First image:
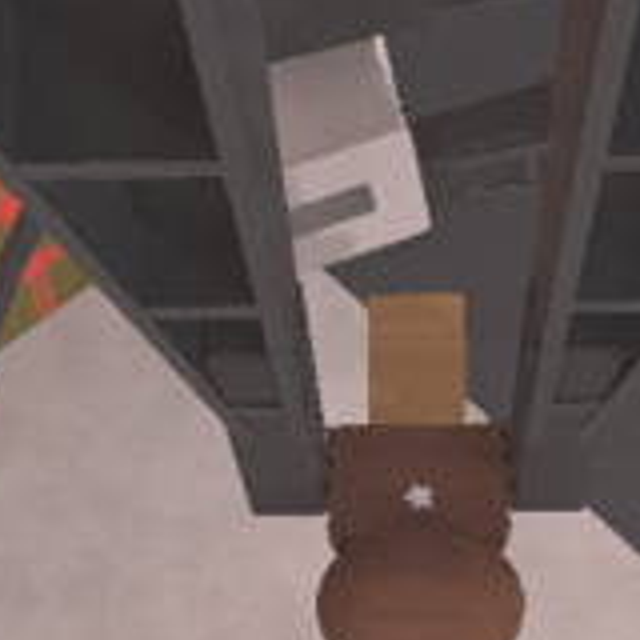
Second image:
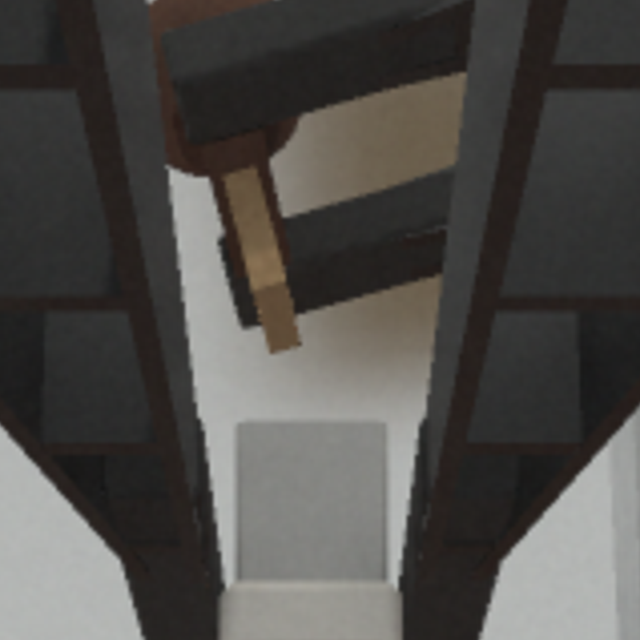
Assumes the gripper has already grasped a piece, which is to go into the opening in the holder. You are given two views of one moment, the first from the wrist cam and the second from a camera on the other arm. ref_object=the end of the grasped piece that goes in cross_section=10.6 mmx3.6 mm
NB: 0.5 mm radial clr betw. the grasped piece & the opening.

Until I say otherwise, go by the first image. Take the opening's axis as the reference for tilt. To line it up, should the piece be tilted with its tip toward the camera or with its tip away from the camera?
Tilt it 12° with its tip away from the camera.
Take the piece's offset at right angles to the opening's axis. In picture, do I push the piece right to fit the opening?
No
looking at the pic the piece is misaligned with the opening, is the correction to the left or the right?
to the left
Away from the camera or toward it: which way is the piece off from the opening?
away
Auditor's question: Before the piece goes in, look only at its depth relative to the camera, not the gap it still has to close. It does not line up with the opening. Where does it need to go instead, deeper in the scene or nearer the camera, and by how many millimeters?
Nearer the camera, 3.9 mm
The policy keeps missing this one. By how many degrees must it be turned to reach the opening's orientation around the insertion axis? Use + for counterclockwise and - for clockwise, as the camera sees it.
7°
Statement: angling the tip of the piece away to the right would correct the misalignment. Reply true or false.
false
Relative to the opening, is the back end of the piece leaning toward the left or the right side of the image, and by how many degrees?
Toward the left side, 18 degrees
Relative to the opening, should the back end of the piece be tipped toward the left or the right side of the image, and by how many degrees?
Toward the right side, 18 degrees
